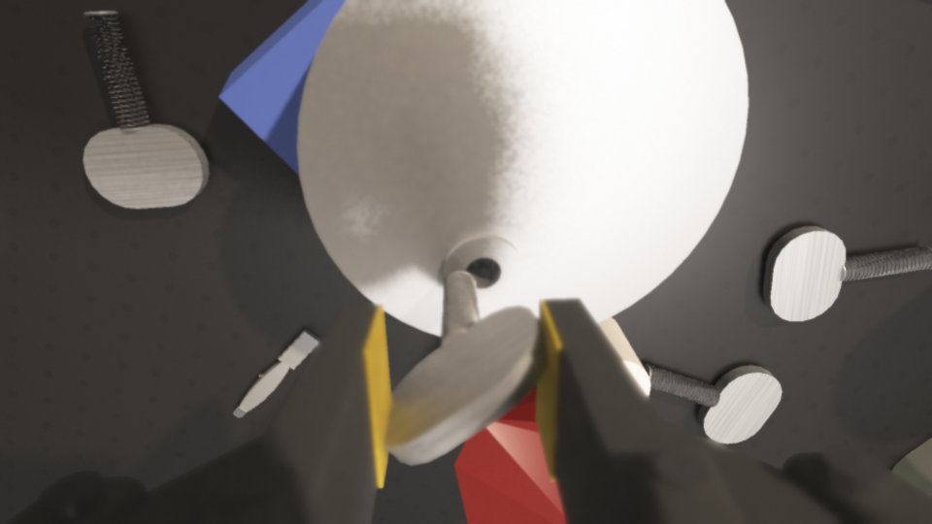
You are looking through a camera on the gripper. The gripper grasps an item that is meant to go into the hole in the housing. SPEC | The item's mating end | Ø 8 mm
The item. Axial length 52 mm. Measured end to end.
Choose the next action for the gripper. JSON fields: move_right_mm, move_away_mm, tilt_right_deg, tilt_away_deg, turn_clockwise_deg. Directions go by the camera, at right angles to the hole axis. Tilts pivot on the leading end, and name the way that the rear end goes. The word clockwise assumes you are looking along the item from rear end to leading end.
{"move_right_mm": 6.1, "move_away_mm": -0.8, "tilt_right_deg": 4, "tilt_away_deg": 11, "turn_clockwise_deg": 0}
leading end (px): [459, 285]
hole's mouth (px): [483, 273]
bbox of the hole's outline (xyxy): [464, 257, 501, 288]
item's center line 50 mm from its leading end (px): [463, 417]
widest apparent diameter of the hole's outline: 37 px
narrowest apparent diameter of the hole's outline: 31 px
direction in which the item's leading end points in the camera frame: [-0.02, -0.35, 0.94]
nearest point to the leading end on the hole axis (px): [484, 276]
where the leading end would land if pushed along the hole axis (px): [459, 282]
